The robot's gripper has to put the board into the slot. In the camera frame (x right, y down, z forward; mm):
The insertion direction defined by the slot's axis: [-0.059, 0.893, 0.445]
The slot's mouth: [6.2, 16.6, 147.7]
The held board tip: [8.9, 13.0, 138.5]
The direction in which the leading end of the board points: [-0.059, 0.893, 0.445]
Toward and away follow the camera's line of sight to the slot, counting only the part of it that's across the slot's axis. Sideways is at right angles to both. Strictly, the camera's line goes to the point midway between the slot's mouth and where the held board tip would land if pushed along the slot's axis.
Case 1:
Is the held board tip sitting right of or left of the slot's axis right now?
right
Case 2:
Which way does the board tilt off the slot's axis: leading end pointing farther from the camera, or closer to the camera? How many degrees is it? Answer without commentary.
0 degrees
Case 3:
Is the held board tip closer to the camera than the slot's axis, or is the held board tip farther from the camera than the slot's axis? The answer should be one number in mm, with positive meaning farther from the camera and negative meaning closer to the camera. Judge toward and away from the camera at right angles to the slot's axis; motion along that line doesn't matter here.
-6.4
